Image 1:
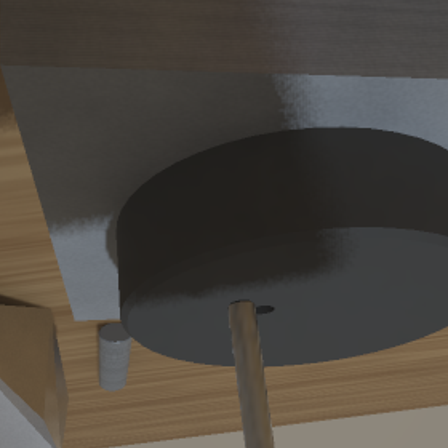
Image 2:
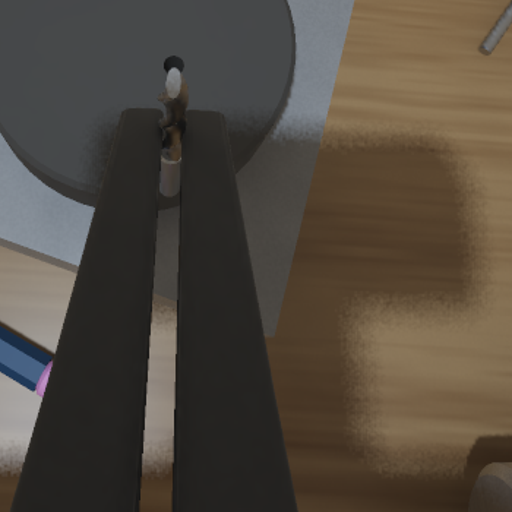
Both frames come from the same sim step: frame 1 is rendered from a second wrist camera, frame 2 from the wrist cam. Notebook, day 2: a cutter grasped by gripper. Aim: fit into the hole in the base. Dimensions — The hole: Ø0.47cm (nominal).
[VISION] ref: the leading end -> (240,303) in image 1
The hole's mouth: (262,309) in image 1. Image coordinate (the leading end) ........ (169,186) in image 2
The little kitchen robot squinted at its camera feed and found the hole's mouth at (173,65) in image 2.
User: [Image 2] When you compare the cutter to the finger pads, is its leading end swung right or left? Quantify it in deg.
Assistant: 0°
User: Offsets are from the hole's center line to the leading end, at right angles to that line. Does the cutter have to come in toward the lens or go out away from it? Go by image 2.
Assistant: out
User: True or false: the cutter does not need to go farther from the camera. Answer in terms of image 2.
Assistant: False
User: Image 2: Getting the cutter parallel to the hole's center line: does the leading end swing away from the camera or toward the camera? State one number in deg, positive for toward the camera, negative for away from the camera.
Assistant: -2
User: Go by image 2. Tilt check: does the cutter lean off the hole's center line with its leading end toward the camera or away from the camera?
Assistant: toward
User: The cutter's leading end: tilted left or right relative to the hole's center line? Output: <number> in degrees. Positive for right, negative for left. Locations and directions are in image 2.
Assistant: 2
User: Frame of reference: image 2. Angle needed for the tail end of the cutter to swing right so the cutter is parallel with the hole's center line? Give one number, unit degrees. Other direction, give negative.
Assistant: 2
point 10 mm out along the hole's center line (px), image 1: (267,359)
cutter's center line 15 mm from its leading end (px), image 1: (253,399)
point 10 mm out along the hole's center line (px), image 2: (175,48)
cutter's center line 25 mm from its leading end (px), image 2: (170,149)
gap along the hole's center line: 8.9 mm
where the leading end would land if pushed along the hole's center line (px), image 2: (167,195)
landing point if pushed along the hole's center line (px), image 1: (235,249)
